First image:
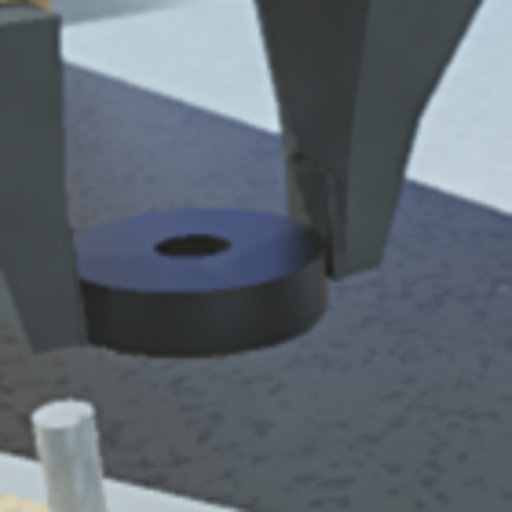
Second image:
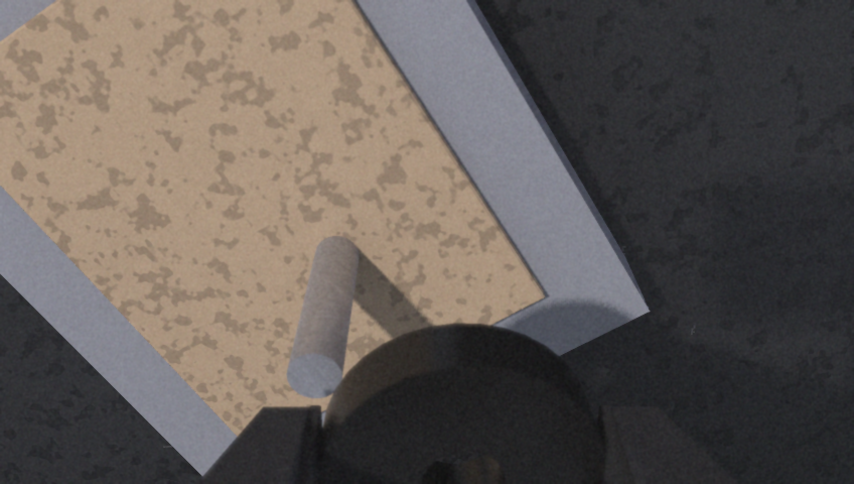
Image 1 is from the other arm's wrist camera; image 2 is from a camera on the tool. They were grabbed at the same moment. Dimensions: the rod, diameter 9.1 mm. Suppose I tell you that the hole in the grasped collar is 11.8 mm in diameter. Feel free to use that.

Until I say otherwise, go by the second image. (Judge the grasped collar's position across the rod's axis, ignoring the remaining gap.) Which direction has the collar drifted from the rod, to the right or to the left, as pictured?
It has drifted to the right.

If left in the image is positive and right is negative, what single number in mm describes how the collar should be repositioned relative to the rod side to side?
+23.0 mm

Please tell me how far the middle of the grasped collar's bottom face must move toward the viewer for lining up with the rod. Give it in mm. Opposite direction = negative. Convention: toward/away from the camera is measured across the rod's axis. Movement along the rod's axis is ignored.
0.0

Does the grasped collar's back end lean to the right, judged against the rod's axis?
yes

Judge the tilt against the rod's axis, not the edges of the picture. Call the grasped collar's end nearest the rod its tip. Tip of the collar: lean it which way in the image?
Right
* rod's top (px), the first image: (63, 414)
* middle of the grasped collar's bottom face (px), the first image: (196, 310)
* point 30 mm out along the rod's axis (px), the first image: (33, 227)
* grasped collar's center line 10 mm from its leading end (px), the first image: (192, 248)
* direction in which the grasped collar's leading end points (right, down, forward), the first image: [0.02, 0.91, 0.42]
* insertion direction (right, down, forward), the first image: [0.06, 0.90, 0.44]
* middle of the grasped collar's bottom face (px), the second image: (456, 434)
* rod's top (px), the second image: (314, 376)
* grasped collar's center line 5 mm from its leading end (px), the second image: (459, 456)
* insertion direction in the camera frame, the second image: [0.00, -0.47, 0.89]
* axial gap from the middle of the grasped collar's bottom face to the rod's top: 12.1 mm
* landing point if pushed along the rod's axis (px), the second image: (454, 384)
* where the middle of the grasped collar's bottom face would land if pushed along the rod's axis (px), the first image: (203, 380)
